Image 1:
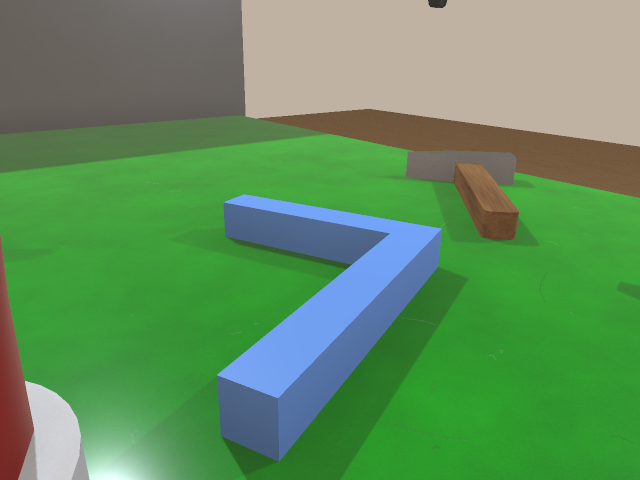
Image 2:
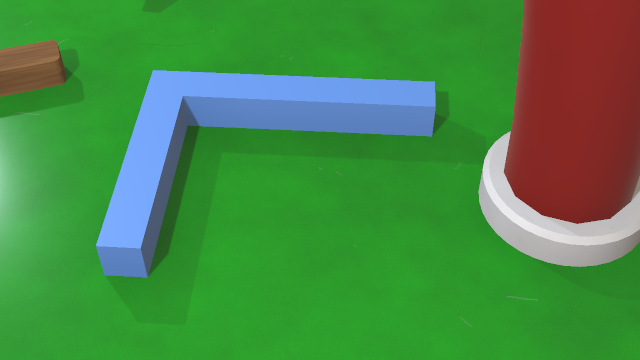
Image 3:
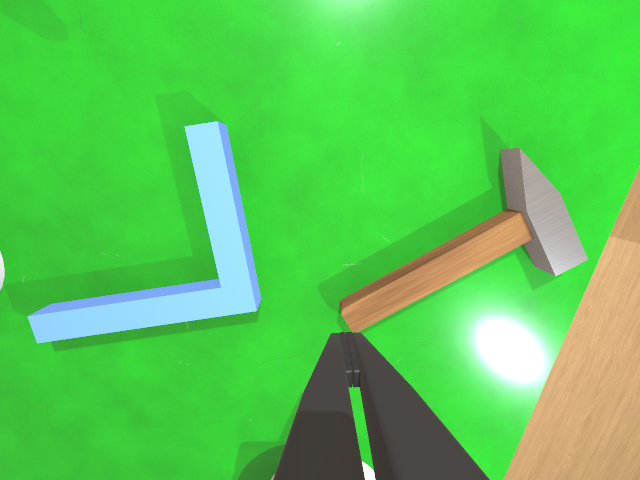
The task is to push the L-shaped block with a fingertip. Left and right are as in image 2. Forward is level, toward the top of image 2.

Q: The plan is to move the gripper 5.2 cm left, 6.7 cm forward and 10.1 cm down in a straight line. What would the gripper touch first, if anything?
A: Nothing
